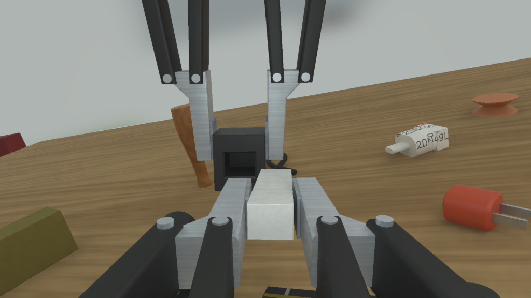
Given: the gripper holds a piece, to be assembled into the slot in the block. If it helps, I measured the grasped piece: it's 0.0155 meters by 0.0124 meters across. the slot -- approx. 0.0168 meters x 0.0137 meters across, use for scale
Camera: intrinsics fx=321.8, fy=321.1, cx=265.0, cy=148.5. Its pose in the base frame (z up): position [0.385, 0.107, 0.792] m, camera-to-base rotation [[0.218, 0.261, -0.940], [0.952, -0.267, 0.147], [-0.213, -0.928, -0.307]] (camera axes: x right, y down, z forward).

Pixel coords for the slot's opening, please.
[239, 165]
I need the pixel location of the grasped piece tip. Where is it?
[276, 180]
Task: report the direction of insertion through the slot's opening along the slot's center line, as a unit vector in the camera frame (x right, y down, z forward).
[0.00, -0.19, 0.98]
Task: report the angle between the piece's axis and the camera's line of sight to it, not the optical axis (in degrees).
13
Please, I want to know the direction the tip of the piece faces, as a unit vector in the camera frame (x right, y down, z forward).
[0.07, -0.13, 0.99]
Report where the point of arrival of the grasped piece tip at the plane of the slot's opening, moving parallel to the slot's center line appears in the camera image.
[275, 173]
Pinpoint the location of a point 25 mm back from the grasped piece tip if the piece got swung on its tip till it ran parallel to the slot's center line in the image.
[278, 196]
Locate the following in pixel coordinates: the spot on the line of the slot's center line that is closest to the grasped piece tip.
[237, 171]
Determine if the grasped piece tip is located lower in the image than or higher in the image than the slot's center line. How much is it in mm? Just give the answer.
4.7 mm lower
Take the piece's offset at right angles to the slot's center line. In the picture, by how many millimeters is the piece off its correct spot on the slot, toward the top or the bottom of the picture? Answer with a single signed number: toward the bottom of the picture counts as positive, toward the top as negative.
+4.7 mm
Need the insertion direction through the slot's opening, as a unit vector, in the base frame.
[-0.97, 0.20, -0.12]
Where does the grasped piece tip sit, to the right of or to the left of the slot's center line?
right
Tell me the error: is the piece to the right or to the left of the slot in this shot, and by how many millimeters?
To the right, 20.1 millimeters
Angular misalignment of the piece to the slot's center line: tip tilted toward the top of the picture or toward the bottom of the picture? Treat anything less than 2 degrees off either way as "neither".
down
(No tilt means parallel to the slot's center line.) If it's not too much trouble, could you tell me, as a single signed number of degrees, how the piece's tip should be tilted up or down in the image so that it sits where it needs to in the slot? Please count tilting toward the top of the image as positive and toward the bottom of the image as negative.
+3°
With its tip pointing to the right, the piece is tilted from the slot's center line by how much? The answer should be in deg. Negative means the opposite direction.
4
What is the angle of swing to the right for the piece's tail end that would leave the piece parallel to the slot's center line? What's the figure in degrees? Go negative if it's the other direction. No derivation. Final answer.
4
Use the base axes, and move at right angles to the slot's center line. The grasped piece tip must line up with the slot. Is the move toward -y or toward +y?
-y
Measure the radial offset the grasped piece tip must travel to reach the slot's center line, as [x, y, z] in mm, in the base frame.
[-4.8, -18.1, 8.9]
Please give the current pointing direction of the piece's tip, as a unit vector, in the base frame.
[-0.95, 0.24, -0.20]
